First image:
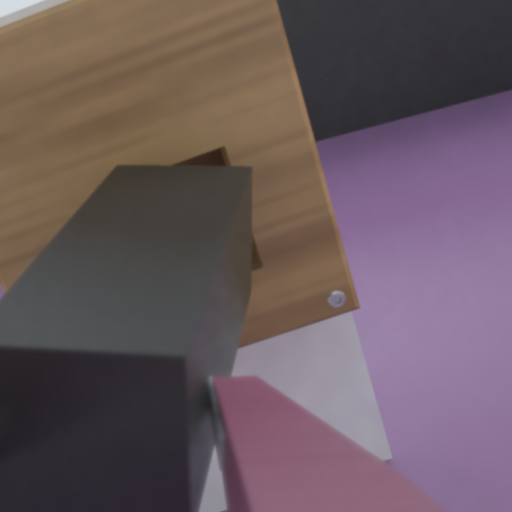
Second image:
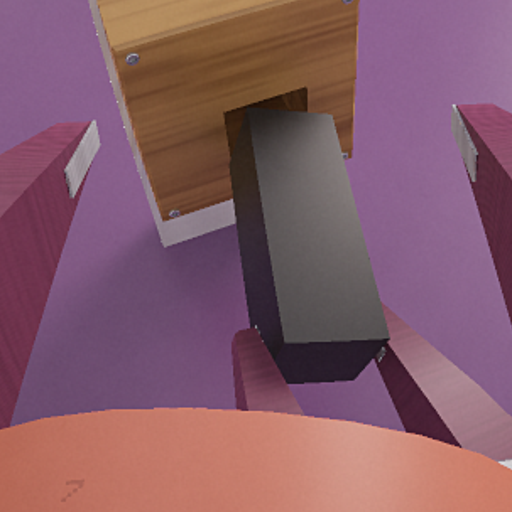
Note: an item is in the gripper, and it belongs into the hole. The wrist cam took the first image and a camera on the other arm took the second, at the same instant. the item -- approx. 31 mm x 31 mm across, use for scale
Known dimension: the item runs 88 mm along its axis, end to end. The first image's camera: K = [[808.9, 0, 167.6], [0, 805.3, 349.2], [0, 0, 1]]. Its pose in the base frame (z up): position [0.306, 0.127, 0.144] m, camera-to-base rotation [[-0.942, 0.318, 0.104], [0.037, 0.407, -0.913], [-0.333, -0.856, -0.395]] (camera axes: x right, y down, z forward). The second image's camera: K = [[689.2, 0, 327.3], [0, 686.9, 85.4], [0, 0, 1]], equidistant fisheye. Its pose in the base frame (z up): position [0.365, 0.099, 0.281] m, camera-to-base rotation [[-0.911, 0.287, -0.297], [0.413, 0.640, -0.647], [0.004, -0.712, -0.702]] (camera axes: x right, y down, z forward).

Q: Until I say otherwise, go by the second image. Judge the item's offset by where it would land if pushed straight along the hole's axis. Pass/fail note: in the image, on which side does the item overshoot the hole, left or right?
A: Right

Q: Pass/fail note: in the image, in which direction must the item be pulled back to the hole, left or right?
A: Left

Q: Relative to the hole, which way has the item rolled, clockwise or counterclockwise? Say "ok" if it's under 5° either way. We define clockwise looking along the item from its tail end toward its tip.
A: Clockwise

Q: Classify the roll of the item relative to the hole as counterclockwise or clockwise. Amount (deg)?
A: 17° clockwise

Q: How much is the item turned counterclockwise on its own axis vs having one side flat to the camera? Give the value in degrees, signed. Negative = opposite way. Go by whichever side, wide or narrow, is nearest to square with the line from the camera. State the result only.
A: -22

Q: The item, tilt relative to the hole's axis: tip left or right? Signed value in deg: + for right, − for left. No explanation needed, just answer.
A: 13

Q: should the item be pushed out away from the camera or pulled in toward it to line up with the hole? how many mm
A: pushed out away from the camera, 2 mm

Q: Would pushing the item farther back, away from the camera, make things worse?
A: No

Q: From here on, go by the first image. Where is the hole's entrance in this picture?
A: (182, 230)

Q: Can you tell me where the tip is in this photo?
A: (185, 230)

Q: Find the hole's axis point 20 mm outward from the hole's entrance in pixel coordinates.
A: (187, 254)

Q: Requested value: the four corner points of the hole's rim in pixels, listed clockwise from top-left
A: (97, 191), (224, 145), (263, 267), (143, 308)

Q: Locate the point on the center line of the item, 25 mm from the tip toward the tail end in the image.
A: (165, 271)

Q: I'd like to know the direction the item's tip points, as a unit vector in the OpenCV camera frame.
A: [0.19, -0.48, 0.86]

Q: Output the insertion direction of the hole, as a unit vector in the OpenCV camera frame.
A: [-0.04, -0.41, 0.91]

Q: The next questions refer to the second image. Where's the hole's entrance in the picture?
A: (268, 129)

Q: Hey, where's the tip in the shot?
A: (279, 140)

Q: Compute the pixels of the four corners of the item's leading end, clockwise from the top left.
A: (247, 107), (331, 114), (307, 169), (228, 164)

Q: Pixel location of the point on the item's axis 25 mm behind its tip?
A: (289, 194)

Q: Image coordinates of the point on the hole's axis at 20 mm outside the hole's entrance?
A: (288, 167)

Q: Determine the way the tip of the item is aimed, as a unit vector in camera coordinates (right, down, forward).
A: [-0.18, -0.69, 0.70]

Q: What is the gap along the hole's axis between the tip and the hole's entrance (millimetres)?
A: 9

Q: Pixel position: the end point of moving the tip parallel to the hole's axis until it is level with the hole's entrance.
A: (270, 124)

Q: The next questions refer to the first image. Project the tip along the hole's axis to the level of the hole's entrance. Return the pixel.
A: (183, 220)
